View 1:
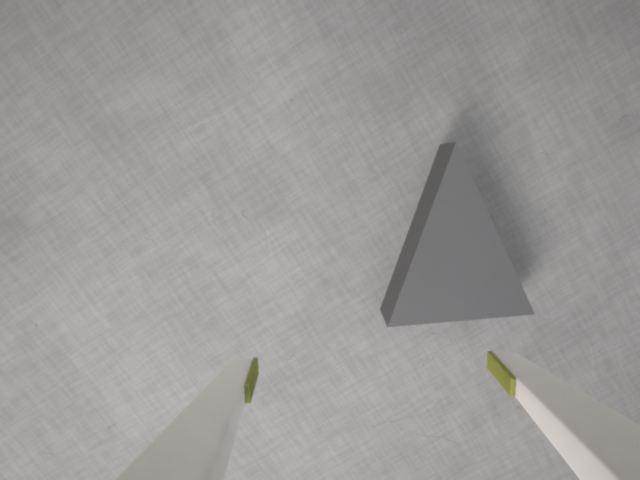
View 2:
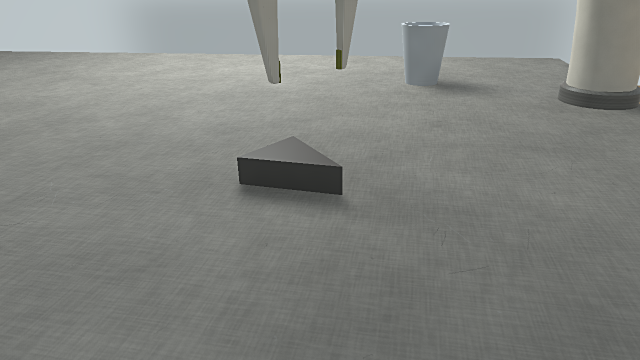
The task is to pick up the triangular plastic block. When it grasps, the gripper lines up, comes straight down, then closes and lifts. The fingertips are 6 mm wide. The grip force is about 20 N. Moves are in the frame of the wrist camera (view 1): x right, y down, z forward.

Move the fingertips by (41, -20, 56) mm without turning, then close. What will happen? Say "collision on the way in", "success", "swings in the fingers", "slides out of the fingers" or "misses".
success
